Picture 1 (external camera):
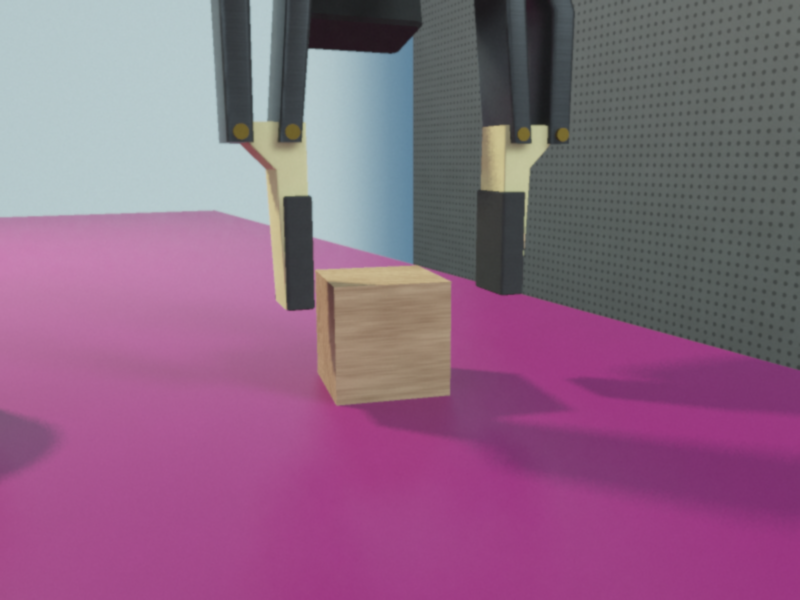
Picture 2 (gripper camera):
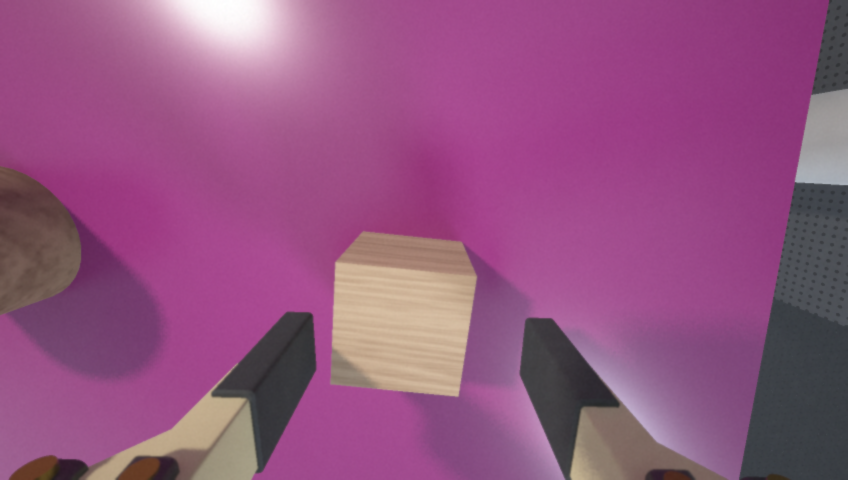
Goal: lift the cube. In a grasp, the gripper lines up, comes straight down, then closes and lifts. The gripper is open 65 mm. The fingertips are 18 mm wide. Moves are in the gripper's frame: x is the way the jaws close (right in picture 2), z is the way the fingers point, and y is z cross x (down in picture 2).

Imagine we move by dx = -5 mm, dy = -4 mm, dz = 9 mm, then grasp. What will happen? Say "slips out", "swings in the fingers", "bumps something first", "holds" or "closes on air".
holds

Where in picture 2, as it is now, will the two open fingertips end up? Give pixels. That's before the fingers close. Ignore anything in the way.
[307, 316] and [499, 320]

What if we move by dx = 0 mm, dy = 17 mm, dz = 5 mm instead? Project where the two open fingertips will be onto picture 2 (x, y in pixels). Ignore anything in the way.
[323, 377] and [512, 382]

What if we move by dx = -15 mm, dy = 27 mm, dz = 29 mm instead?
[307, 360] and [459, 364]
